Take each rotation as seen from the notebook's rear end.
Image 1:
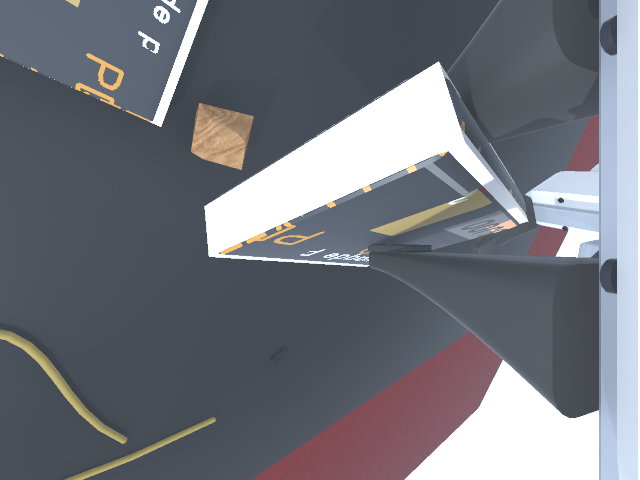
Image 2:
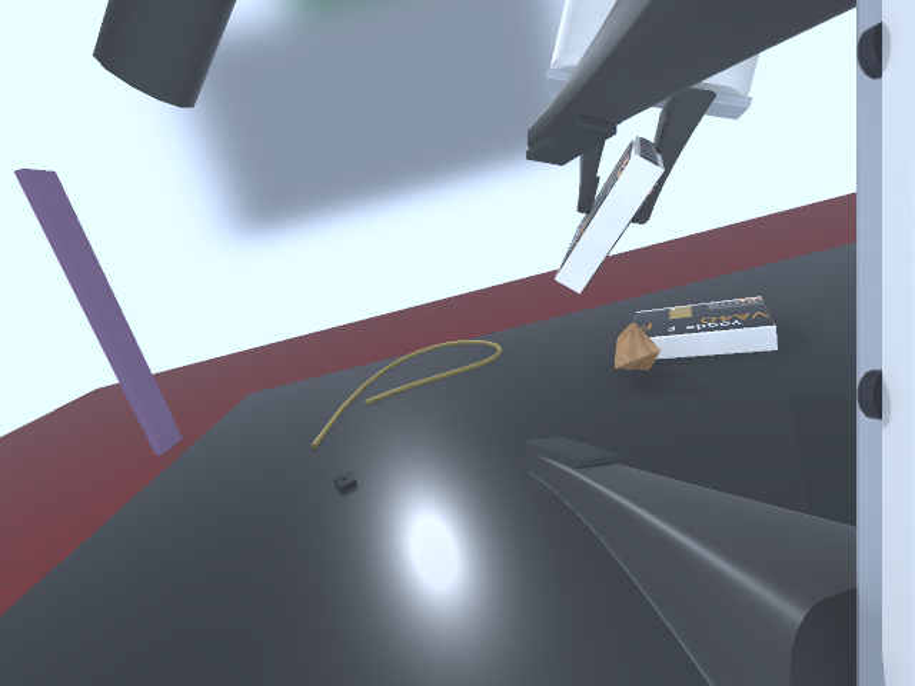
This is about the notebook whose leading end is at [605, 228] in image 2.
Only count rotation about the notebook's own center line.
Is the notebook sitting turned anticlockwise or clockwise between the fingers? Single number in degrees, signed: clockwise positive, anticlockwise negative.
-17

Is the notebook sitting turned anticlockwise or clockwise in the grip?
Anticlockwise
